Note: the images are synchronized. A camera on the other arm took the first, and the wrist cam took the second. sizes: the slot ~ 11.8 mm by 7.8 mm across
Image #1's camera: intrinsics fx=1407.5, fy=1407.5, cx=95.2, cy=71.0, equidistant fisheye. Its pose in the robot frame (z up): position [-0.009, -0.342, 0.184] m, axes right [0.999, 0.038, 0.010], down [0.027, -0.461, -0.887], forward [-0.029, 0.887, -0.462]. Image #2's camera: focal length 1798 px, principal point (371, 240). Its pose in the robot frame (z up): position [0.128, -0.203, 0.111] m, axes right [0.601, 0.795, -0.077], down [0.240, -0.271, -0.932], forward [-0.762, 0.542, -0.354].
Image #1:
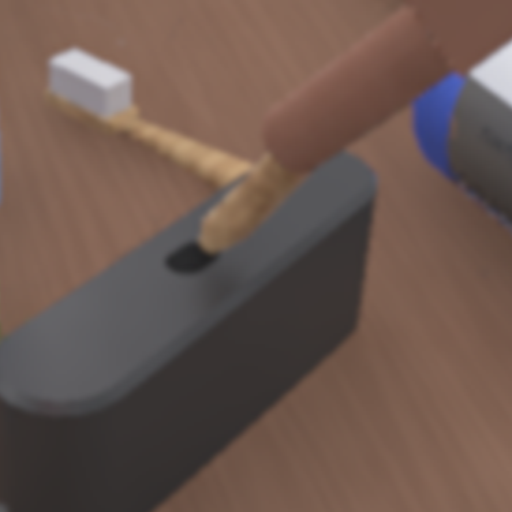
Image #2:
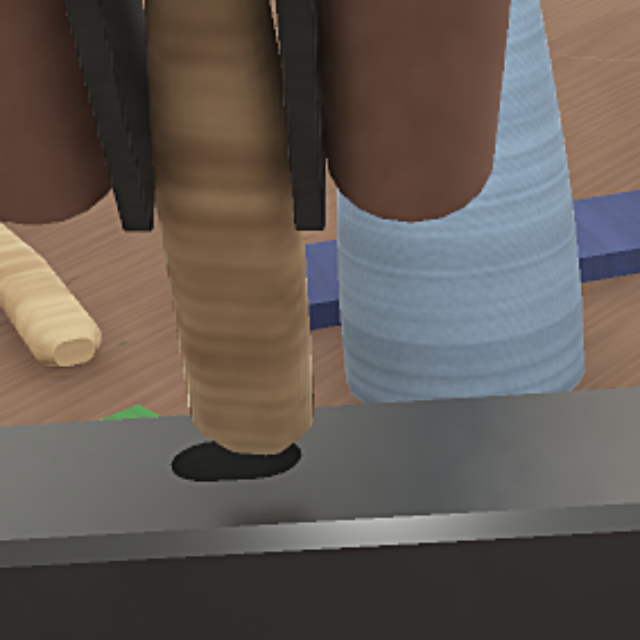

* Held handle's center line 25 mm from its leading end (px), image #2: (236, 266)
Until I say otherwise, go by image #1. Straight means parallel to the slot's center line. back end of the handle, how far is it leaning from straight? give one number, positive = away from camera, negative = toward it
-16°
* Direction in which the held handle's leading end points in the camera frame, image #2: [0.00, 0.60, 0.80]
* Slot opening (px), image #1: (192, 257)
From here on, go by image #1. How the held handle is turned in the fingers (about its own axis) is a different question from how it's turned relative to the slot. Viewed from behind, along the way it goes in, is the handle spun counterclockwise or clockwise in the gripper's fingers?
clockwise
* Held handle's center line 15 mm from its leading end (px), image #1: (258, 195)
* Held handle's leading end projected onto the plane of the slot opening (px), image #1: (212, 258)
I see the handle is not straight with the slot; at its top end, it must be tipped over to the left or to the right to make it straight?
It must be tipped to the left.
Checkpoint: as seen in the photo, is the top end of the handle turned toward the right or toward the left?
right
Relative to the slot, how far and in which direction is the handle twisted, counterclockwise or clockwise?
It's twisted 6° clockwise.
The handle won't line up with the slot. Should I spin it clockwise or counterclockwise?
Spin it 6° counterclockwise.
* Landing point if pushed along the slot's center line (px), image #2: (259, 473)
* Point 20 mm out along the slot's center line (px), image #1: (197, 164)
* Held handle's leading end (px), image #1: (214, 240)
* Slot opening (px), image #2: (236, 459)
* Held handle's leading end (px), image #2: (255, 433)
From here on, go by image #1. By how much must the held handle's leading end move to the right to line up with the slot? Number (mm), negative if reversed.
-3.7
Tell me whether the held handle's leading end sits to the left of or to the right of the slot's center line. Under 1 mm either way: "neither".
Right
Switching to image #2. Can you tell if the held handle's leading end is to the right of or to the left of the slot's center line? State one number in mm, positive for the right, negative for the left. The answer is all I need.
1.9
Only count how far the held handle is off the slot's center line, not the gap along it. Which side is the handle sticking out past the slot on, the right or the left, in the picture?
right
